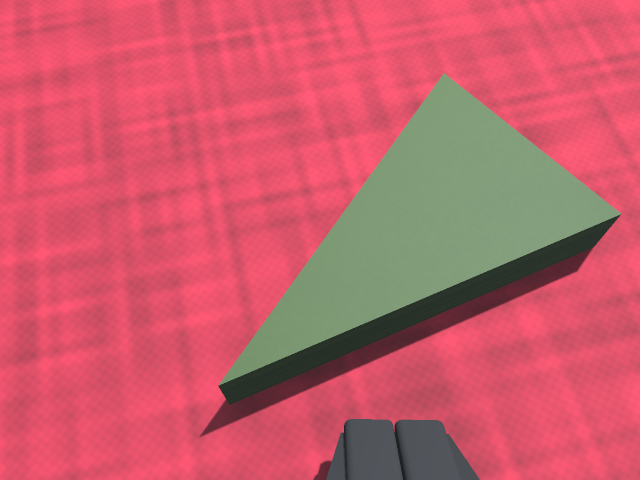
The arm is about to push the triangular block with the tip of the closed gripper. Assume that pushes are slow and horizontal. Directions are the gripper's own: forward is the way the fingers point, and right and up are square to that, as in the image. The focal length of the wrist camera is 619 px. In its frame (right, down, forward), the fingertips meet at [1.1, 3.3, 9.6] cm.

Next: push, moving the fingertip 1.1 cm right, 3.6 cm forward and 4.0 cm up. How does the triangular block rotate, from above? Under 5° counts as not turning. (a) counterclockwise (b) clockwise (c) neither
b

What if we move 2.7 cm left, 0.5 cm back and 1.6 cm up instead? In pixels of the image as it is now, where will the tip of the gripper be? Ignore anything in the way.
[210, 369]
